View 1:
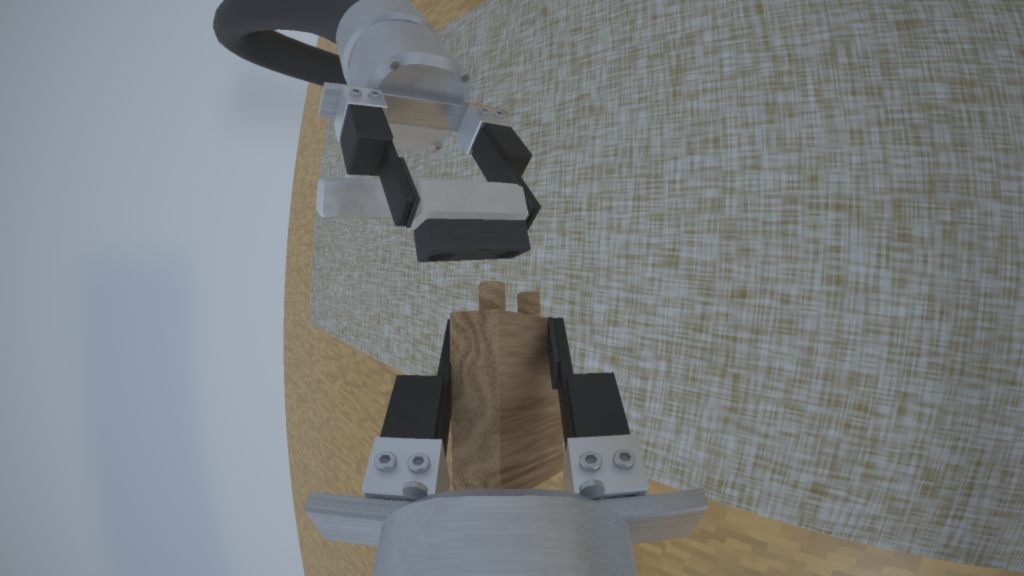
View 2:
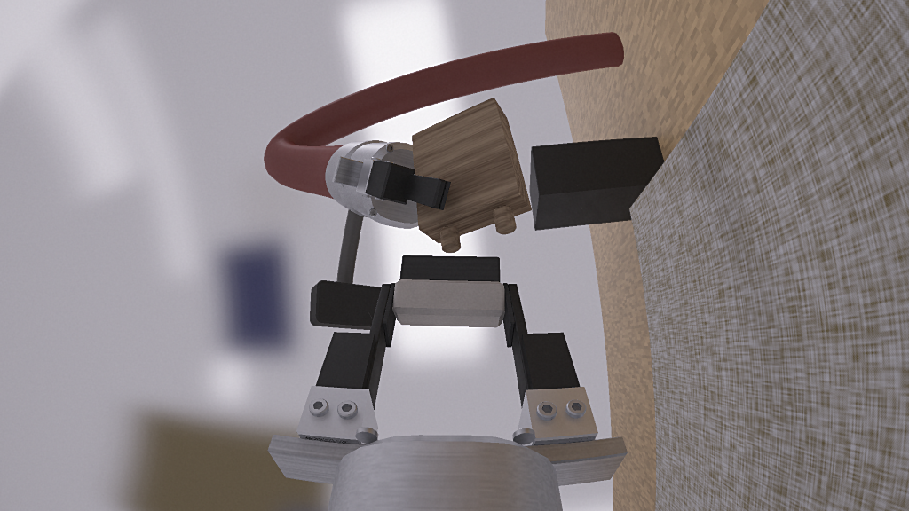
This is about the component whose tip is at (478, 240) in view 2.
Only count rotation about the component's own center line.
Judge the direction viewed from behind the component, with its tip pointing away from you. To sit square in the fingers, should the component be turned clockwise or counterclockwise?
Clockwise
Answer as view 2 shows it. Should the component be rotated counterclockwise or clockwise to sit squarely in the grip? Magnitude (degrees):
Counterclockwise, 29°
